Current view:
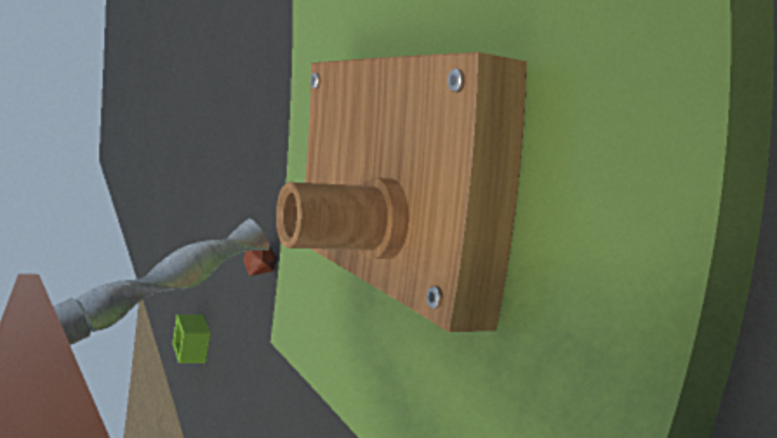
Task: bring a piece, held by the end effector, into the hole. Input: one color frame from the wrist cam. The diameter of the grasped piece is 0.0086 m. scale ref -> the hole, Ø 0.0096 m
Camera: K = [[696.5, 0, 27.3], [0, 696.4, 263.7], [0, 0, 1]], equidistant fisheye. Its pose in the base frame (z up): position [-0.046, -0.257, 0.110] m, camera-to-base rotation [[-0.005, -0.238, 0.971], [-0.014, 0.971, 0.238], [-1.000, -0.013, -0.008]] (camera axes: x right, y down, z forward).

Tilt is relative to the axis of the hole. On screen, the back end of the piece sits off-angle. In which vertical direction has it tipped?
Down
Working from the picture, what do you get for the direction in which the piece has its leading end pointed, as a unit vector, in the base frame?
[0.29, -0.34, -0.90]
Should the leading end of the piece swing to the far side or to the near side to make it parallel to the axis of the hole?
near side
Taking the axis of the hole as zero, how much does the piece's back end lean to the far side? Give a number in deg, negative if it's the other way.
-14
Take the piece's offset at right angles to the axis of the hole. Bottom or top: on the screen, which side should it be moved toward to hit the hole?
top
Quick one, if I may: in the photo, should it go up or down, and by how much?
Up, 4 mm
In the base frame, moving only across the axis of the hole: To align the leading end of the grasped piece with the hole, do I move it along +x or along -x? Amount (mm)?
-x, 6 mm
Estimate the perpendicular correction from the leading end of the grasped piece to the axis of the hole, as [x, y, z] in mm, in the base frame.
[-6.1, -5.4, 0.0]
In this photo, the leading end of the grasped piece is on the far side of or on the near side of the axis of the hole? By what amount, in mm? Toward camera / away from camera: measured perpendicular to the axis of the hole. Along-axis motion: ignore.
far side, 7 mm
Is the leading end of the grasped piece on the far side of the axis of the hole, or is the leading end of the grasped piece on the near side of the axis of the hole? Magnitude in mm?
far side, 7 mm
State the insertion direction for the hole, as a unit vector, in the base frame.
[0.00, 0.00, -1.00]
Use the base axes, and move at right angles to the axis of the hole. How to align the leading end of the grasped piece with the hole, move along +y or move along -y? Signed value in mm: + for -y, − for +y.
+5
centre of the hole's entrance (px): [287, 214]
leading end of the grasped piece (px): [258, 233]
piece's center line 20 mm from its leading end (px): [185, 268]
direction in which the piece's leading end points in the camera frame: [0.90, -0.39, 0.21]
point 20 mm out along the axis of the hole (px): [198, 212]
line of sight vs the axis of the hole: 68°
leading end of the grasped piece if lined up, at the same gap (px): [269, 214]
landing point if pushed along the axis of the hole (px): [275, 234]
